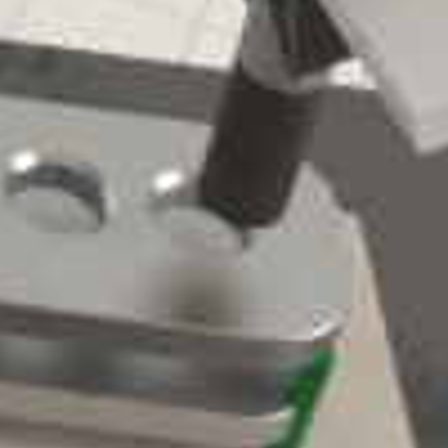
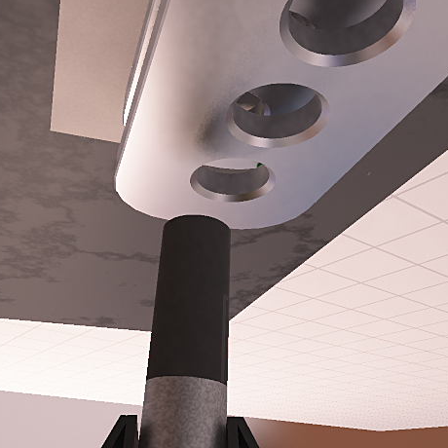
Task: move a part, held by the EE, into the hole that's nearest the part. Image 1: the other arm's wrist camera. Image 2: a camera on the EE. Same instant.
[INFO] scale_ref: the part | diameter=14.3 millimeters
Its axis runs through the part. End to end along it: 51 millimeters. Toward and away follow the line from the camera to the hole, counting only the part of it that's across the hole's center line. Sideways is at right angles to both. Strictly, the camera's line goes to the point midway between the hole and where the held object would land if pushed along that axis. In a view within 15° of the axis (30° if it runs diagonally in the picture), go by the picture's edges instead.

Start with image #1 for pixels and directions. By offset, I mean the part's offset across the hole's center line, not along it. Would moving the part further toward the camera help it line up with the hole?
No
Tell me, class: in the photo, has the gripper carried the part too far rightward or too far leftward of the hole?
It has carried it too far rightward.
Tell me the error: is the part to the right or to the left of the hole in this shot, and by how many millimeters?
To the right, 4.8 millimeters
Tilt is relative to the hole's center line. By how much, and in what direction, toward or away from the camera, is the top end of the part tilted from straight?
3° toward the camera
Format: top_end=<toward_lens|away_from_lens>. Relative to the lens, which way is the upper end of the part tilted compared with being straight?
top_end=toward_lens
